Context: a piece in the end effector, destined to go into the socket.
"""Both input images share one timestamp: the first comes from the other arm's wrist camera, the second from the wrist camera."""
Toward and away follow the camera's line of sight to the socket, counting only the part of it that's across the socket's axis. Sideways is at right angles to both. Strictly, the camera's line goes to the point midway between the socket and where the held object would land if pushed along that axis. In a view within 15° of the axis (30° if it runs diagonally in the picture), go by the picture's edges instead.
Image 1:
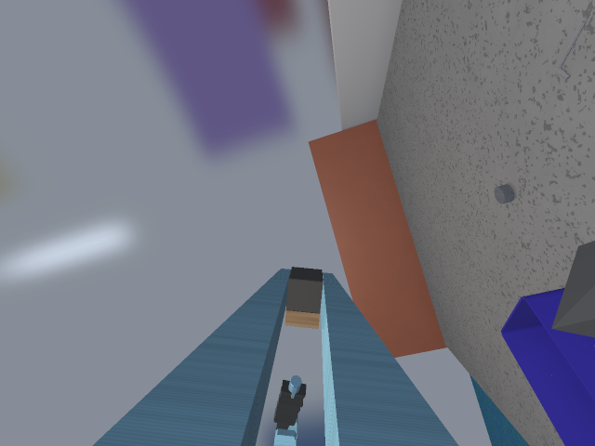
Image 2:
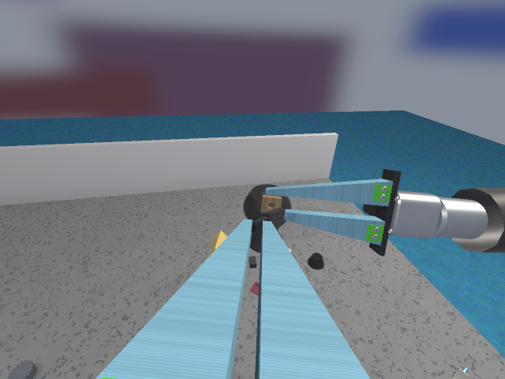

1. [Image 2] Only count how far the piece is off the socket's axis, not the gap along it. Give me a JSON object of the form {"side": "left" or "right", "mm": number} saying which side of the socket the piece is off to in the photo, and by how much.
{"side": "right", "mm": 6.0}
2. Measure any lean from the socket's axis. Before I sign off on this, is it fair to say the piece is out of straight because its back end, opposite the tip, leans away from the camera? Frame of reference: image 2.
No
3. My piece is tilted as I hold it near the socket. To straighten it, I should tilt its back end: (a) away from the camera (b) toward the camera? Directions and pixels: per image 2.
a
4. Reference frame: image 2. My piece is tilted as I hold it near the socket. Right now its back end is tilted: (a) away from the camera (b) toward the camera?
b
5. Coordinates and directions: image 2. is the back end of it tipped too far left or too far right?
left
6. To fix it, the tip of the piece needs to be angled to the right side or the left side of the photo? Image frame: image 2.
It needs to be angled to the left side.
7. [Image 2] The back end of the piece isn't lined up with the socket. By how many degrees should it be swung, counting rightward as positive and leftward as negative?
+18°
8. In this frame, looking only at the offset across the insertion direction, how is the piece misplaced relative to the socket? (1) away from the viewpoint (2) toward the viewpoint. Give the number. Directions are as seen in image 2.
1
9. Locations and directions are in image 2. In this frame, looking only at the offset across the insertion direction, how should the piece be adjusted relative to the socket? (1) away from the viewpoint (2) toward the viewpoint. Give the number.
2
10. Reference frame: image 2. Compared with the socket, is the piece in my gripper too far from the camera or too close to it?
It's too far from the camera.
